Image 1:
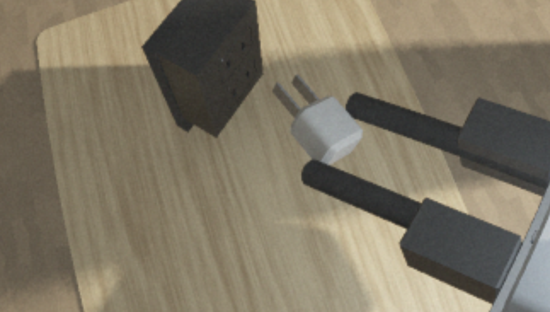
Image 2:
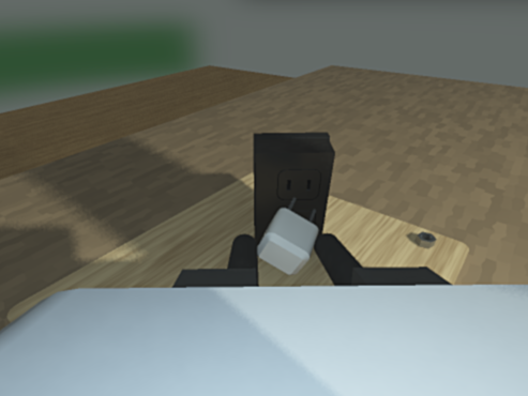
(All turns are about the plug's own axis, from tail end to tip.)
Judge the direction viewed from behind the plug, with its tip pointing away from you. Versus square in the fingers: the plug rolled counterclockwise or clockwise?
Clockwise
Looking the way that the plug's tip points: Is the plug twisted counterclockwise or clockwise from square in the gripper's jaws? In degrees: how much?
24° clockwise
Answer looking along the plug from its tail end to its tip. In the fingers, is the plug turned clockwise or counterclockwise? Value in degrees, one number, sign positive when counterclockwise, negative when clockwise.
-24
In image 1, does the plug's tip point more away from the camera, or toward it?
Away
